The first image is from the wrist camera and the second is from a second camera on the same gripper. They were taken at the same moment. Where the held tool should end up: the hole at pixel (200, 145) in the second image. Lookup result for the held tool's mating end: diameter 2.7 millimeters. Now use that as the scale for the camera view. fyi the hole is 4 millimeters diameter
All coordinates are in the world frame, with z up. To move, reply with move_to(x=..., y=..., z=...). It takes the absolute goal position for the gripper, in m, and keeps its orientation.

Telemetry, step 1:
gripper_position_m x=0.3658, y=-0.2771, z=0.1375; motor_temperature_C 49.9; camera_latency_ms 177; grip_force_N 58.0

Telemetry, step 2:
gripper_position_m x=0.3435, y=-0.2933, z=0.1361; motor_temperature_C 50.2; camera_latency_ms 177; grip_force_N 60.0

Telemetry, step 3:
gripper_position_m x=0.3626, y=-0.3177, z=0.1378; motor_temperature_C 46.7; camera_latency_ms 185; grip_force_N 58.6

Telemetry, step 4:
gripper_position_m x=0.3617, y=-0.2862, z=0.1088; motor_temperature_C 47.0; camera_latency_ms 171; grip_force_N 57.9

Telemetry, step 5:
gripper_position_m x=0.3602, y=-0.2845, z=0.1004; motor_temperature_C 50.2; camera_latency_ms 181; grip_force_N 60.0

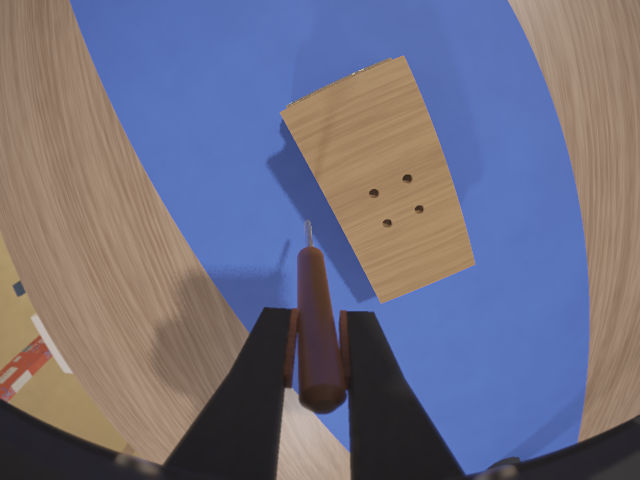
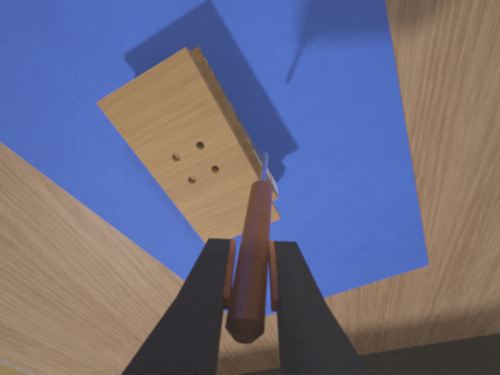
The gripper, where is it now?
x=0.3602, y=-0.2845, z=0.1004

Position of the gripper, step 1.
x=0.3658, y=-0.2771, z=0.1375
